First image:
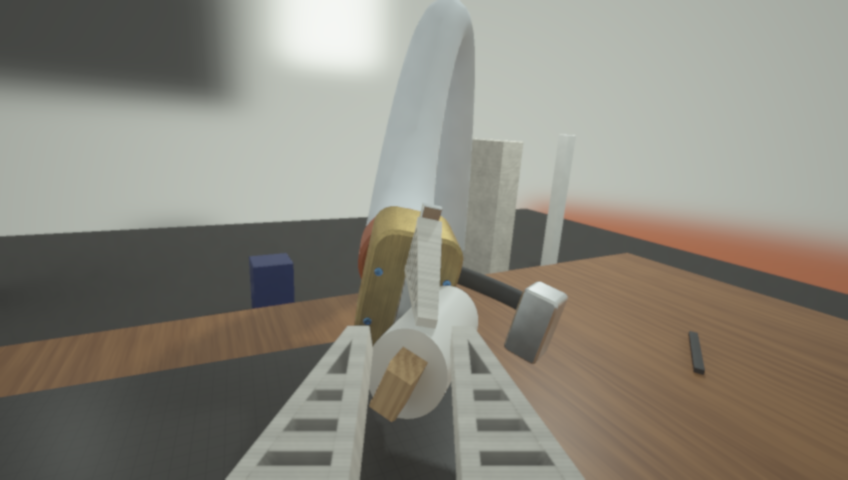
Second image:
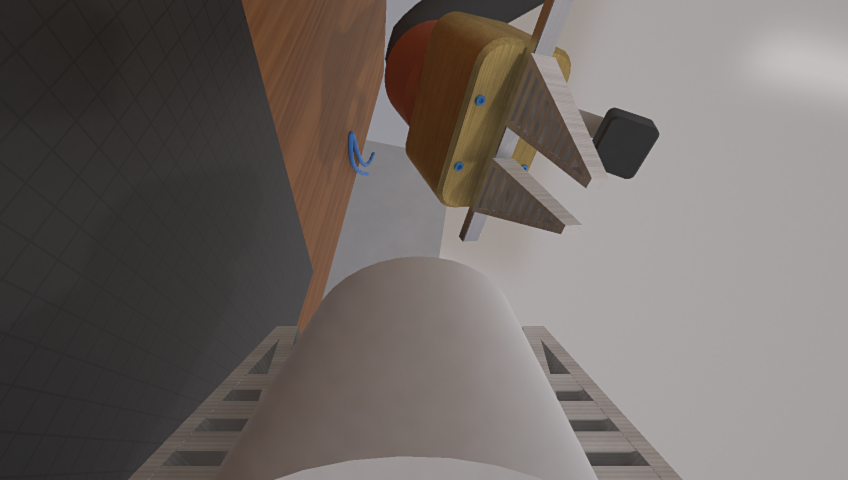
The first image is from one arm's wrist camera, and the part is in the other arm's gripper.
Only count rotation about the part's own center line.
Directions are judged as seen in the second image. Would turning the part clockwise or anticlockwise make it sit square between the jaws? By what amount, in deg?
Clockwise, 10 degrees
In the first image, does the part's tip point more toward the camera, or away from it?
Toward
